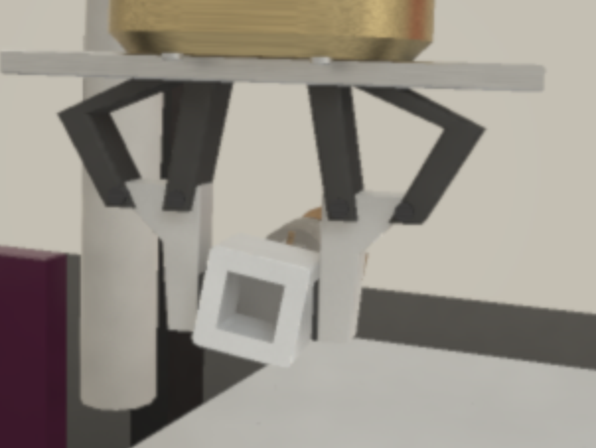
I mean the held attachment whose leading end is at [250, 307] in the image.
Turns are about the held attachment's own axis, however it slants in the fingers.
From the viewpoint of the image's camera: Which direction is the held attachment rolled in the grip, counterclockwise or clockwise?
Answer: clockwise
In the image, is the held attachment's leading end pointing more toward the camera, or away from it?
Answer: toward
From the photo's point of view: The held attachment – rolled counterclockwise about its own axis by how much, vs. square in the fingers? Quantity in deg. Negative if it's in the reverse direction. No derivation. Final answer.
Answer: -10
